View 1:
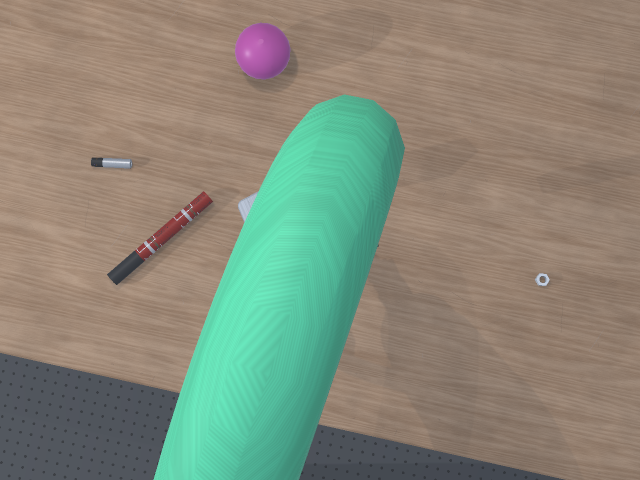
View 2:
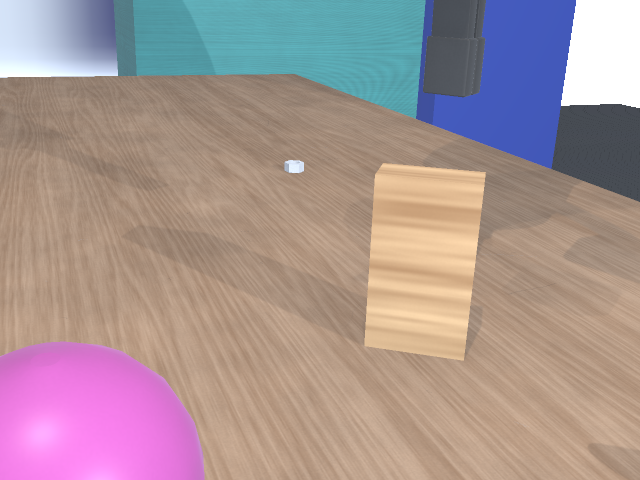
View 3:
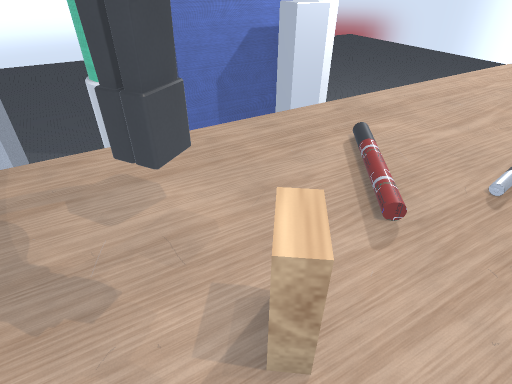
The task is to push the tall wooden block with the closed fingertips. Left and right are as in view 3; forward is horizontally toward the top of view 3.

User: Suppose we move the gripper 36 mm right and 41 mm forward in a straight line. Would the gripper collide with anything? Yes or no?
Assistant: No
